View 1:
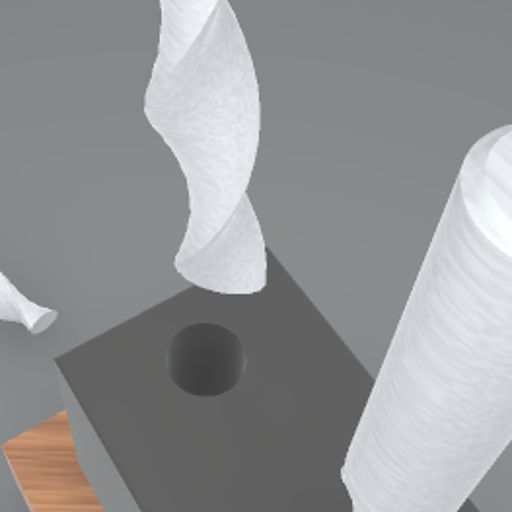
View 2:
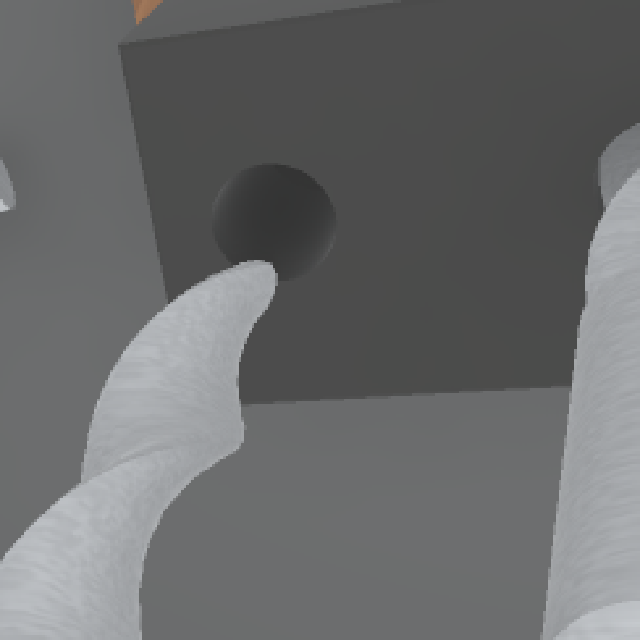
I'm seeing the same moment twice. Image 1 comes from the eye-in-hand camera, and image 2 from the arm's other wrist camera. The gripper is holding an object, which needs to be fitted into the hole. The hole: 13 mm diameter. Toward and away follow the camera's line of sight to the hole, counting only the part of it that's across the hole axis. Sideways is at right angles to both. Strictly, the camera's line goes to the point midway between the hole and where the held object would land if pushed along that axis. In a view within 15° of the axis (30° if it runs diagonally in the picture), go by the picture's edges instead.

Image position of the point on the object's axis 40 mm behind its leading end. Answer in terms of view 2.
(100,556)

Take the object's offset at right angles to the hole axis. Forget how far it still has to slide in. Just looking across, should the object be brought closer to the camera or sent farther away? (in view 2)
farther away

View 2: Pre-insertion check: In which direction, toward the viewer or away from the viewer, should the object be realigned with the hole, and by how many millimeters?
Away from the viewer, 2 mm

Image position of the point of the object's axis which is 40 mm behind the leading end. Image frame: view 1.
(198,73)

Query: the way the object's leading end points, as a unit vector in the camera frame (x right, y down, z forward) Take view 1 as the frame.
[0.10, 0.60, 0.79]

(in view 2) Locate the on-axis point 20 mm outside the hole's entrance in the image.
(233,294)

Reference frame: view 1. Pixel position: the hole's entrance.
(205,358)

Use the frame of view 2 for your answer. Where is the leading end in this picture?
(228,306)

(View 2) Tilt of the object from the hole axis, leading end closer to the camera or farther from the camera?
closer

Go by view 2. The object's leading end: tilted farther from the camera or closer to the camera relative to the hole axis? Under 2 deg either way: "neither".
closer

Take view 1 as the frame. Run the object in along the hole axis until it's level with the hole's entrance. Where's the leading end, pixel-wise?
(215,360)

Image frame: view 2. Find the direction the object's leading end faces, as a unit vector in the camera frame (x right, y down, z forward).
[0.40, -0.49, 0.78]

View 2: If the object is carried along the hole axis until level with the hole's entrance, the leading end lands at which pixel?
(281,211)

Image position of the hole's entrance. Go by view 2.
(273,223)

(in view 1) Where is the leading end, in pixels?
(221,274)

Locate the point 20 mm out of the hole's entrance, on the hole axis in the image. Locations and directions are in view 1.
(209,295)

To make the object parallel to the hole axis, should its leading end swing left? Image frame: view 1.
yes

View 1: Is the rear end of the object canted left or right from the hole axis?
left
